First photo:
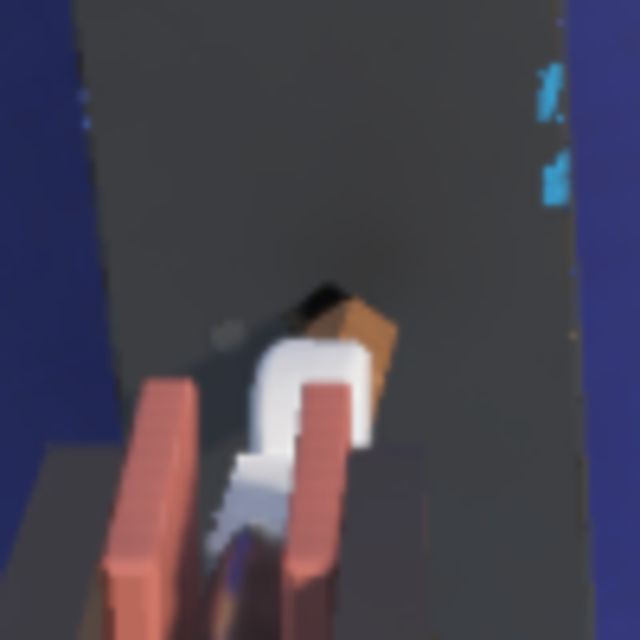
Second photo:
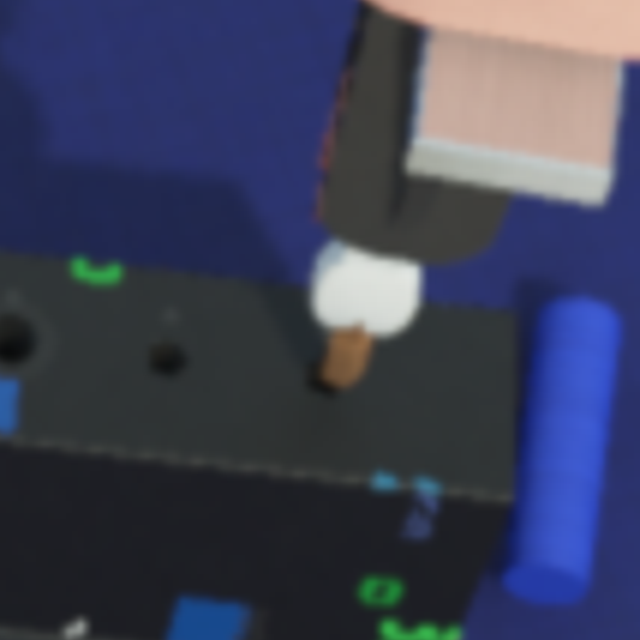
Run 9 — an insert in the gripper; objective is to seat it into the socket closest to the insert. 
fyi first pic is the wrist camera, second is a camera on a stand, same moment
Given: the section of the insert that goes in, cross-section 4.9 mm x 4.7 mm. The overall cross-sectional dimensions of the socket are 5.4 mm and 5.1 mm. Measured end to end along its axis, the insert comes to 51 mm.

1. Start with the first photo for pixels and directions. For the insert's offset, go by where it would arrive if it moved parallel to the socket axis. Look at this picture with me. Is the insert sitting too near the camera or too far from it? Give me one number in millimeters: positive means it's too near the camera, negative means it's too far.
+1.5 mm

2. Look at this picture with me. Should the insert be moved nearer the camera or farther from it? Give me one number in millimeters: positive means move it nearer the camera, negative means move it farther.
-1.5 mm

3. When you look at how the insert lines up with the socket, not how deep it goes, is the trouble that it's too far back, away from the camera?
No

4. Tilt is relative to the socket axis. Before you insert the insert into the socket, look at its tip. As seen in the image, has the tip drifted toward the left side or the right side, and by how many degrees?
The right side, 3 degrees

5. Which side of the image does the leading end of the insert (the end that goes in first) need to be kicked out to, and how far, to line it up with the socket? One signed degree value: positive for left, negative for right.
3°

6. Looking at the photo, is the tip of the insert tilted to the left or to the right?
To the right.

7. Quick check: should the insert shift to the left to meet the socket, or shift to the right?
It should shift to the left.

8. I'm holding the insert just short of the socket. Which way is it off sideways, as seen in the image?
Right.

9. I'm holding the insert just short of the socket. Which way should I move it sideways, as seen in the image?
Left.
